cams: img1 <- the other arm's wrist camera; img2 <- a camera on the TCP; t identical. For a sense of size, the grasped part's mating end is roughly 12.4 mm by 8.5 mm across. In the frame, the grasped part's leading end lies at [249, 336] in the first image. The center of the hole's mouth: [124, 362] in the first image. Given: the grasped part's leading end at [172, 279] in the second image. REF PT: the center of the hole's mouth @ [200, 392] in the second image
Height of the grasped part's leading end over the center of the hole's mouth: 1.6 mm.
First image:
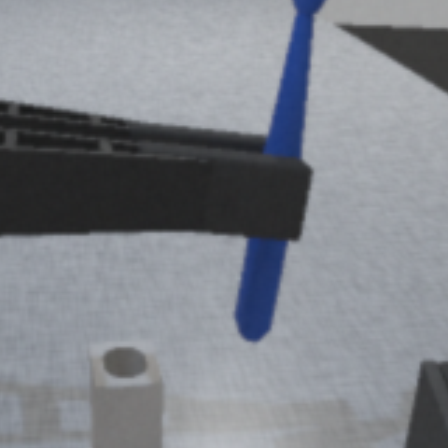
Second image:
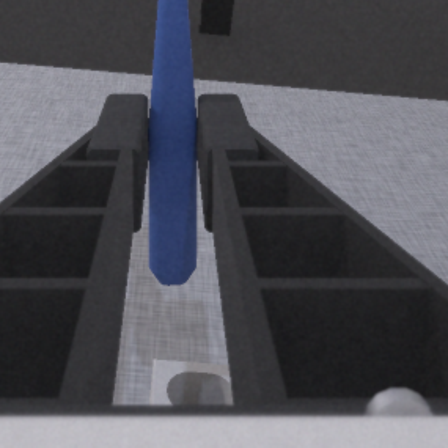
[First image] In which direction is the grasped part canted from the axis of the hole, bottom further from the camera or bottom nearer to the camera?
Nearer
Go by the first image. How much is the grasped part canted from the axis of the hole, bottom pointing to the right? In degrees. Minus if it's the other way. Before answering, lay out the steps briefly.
Bottom at [249, 336]
50 mm back along its center line: [284, 145]
If it were straight, that would be at [262, 149]
The difference has a component of 23.9 px to the right
At about 4.24 px/mm, that's 23.9 / 4.24 = 5.6 mm
Its upper end leans asin(5.6 / 50) = 6° that way, so its bottom points to the left
Answer: -6
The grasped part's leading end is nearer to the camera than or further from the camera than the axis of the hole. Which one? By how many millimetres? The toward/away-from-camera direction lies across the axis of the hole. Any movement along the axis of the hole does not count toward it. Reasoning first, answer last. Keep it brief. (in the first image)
The first image: bottom at [249, 336], hole at [124, 362]
The second image: bottom at [172, 279], hole at [200, 392]
Let g be the gap along the axis, d the offset away from the first image's camera, and s the offset to the right in the first image
s ≈ 31.1 mm
In the first image it looks 6.4 mm out along the axis: 0.84 g + 0.54 d - 0.05 s = 6.4
In the second image it looks -10.9 mm across the axis (right is positive): -1.0 d + 0.04 s = -10.9
Solving: g = 1.7 mm, d = 12.1 mm
Answer: 12.1 mm further
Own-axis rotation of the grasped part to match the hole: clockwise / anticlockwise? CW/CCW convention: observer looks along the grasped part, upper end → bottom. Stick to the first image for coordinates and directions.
Clockwise
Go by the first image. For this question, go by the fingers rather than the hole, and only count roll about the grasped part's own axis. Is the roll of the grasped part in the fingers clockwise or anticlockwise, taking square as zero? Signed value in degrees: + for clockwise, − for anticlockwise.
-6
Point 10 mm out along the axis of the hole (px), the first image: [124, 326]
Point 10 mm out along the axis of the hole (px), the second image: [205, 354]
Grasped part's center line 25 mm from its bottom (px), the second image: [172, 188]
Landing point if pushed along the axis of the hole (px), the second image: [172, 285]
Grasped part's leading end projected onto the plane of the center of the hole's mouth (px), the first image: [249, 341]
